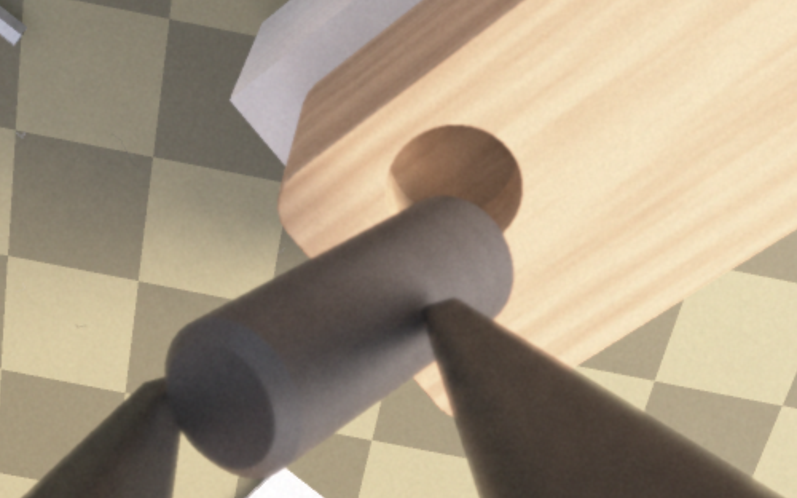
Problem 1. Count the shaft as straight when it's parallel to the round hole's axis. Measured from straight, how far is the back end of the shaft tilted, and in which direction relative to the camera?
6°, toward the camera

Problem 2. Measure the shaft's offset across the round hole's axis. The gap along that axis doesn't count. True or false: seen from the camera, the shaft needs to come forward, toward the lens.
True

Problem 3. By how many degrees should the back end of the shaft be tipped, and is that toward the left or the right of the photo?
30°, toward the right.

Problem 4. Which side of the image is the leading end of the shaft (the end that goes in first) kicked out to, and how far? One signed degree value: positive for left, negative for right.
-30°

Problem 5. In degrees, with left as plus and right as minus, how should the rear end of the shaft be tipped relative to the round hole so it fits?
-30°
